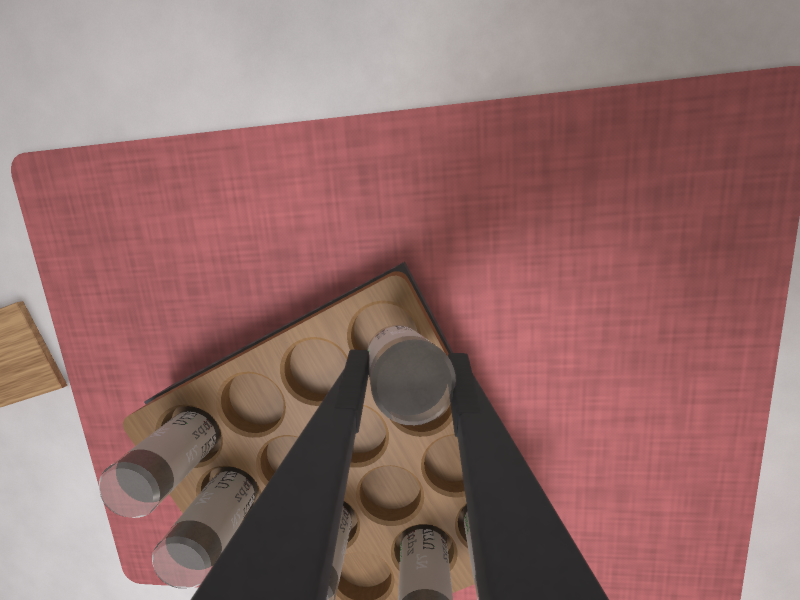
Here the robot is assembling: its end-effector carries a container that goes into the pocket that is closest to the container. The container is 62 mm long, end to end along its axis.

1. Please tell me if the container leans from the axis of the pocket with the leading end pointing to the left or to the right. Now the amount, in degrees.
Left, 7°
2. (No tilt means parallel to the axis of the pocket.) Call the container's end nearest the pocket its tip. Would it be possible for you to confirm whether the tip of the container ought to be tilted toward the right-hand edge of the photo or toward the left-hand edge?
It ought to be tilted toward the right-hand edge.
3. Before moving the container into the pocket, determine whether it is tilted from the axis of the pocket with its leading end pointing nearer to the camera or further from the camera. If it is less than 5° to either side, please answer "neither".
Further
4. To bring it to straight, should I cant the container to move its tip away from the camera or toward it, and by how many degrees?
Tip toward the camera, 11°
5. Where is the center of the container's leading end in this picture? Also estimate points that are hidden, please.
(396, 353)
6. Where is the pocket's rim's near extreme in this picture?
(390, 304)
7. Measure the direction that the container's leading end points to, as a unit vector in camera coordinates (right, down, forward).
[-0.11, -0.02, 0.99]
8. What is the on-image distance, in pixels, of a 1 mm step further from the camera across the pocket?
1.7
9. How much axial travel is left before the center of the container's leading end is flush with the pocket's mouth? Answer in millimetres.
20.9 mm
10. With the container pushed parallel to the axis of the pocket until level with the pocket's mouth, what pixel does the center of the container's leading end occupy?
(397, 342)
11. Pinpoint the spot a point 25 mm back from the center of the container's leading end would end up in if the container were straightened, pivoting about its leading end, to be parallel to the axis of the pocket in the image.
(393, 371)
